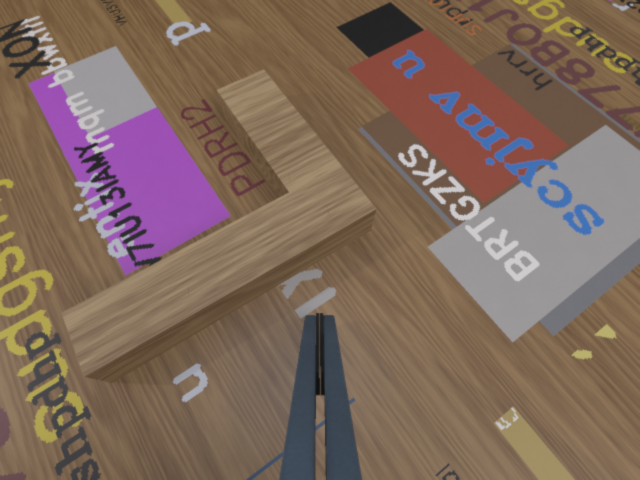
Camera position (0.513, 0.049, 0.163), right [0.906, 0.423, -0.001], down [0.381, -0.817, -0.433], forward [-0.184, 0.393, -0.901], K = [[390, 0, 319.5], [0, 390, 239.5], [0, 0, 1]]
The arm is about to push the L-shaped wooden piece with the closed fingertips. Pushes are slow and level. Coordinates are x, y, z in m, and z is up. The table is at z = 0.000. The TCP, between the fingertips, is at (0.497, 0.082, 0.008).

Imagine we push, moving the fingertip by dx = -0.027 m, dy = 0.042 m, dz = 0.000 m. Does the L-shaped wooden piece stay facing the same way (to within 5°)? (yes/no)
no
